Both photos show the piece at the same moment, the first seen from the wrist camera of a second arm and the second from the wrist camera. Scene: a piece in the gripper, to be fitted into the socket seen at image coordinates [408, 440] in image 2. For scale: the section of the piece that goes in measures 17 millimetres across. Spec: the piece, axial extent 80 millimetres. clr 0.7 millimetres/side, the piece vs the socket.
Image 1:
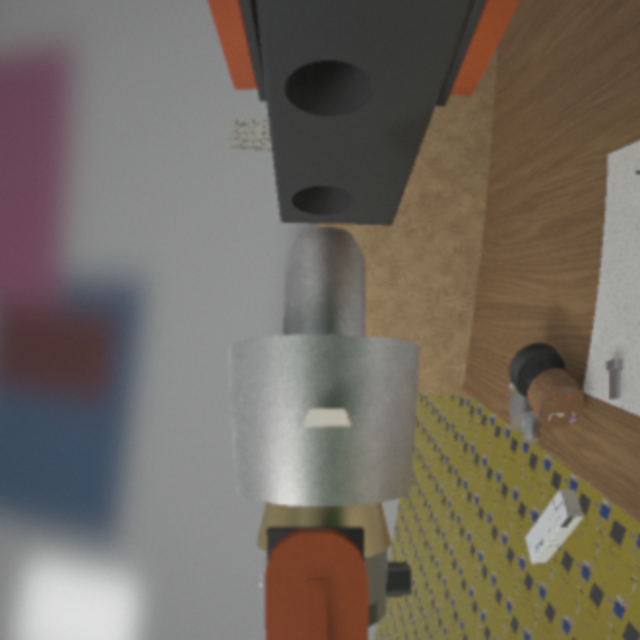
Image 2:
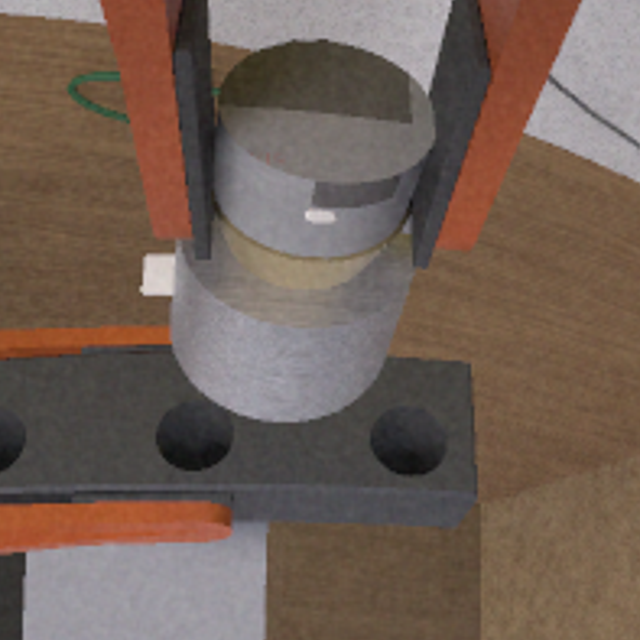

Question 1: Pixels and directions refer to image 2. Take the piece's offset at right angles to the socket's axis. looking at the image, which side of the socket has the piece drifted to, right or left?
left

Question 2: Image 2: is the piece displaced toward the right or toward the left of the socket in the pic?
toward the left

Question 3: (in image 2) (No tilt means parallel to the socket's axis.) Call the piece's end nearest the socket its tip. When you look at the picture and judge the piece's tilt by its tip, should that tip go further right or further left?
The tip should go further right.
